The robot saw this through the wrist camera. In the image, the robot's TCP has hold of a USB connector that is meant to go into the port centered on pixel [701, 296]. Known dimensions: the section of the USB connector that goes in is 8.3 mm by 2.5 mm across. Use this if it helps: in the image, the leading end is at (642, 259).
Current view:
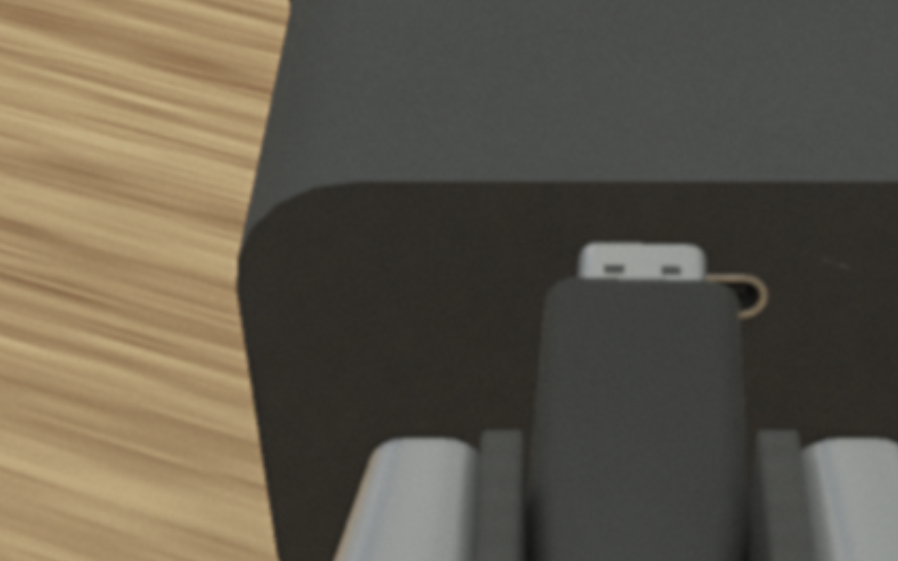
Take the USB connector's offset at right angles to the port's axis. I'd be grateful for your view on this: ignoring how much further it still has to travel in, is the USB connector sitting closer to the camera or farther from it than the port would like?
closer

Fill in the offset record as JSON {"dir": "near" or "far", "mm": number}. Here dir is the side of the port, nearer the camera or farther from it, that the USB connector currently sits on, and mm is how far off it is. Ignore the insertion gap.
{"dir": "near", "mm": 10.5}

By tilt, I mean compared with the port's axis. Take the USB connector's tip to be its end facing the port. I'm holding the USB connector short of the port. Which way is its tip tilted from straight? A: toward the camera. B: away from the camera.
B

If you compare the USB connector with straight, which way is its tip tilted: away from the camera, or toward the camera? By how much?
Away from the camera, 5 degrees

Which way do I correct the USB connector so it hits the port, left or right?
right

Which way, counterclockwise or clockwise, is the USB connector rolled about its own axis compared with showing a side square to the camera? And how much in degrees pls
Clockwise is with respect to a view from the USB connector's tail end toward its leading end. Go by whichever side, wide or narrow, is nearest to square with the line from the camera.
0°
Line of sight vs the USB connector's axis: 32°
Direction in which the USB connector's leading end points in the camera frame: [0.04, -0.63, 0.78]

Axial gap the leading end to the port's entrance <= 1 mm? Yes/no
No
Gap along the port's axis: 9.1 mm
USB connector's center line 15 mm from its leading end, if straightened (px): (649, 409)
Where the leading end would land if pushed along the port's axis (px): (639, 180)
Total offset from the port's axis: 11.2 mm
